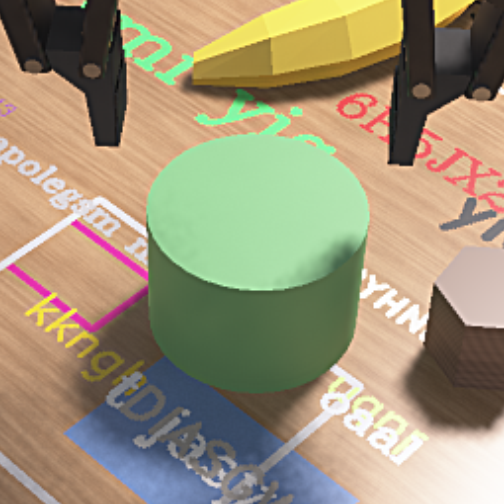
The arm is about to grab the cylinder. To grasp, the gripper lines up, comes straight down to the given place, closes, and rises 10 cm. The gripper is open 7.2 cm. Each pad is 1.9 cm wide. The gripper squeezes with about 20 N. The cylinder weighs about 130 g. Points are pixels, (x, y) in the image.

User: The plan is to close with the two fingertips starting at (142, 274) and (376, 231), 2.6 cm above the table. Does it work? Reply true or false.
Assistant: true
